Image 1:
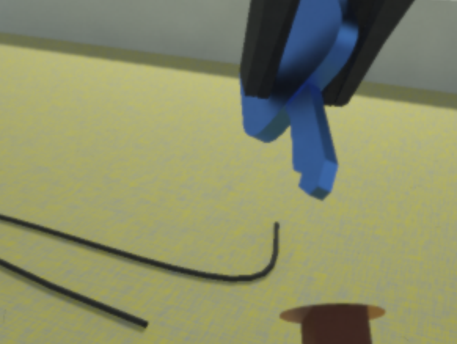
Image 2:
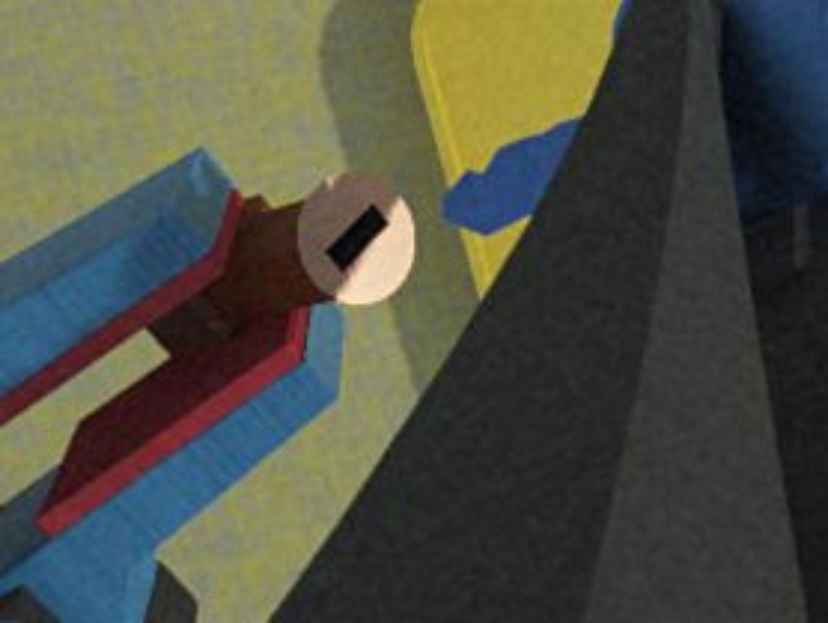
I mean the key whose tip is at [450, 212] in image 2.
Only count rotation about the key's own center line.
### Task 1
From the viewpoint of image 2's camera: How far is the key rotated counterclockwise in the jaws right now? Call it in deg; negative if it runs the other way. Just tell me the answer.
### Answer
19
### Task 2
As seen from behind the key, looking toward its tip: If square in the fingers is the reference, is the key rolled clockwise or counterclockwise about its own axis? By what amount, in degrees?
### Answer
19° counterclockwise
